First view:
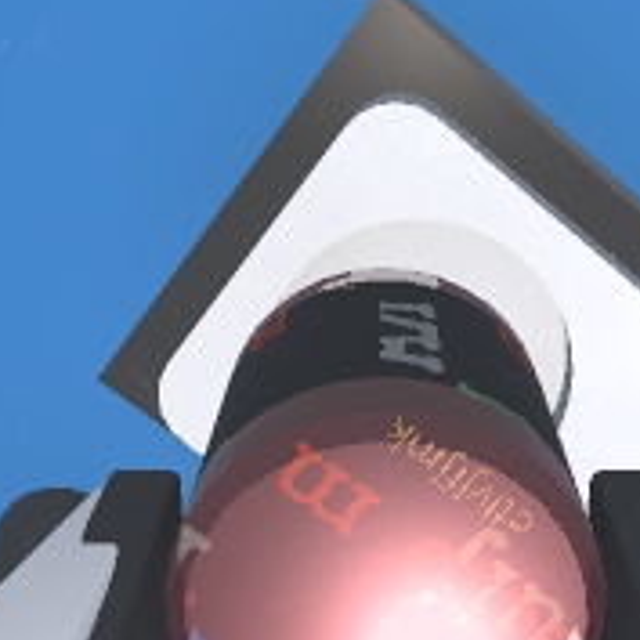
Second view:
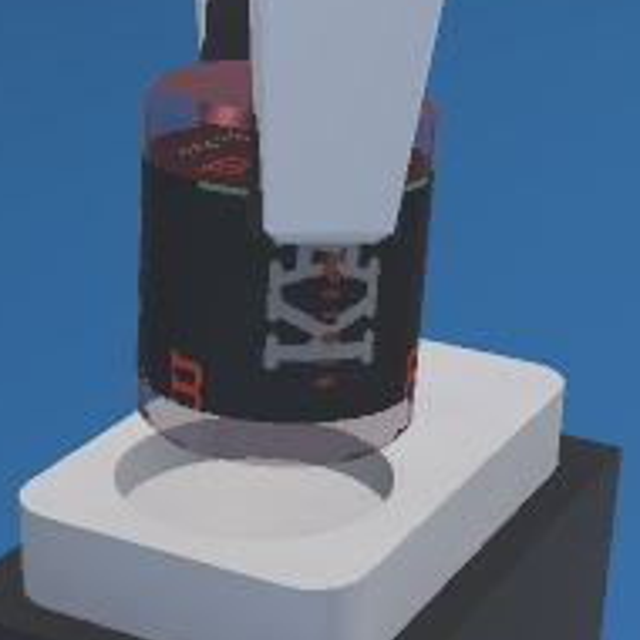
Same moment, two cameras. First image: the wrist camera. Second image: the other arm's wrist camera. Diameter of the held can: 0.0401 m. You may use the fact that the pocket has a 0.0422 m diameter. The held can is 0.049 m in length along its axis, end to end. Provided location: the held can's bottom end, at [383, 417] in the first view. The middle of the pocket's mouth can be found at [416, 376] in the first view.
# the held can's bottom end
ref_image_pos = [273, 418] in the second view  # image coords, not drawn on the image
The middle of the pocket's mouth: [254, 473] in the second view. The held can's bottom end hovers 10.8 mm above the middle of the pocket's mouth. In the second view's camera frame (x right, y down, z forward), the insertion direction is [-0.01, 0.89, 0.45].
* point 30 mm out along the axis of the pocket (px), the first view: [412, 459]
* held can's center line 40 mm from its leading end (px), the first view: [385, 576]
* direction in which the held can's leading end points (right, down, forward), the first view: [0.00, -0.45, 0.90]
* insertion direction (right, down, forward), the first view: [0.05, -0.40, 0.91]
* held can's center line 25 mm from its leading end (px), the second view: [282, 253]
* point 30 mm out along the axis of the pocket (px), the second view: [256, 286]
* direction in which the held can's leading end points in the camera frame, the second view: [-0.05, 0.91, 0.40]
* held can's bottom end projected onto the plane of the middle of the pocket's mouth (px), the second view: [272, 484]
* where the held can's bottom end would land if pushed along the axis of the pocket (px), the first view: [387, 390]

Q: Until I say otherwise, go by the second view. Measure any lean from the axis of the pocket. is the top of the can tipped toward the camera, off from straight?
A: no

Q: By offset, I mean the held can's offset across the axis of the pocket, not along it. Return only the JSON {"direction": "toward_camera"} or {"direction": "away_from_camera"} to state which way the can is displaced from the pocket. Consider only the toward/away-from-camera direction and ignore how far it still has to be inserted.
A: {"direction": "toward_camera"}

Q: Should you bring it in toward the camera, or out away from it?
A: Out away from it

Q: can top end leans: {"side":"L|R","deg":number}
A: {"side":"R","deg":2.1}

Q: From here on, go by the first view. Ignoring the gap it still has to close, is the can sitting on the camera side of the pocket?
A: No

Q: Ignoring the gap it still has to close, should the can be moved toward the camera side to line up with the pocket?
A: Yes

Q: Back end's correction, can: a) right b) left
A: b

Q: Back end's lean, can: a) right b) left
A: a
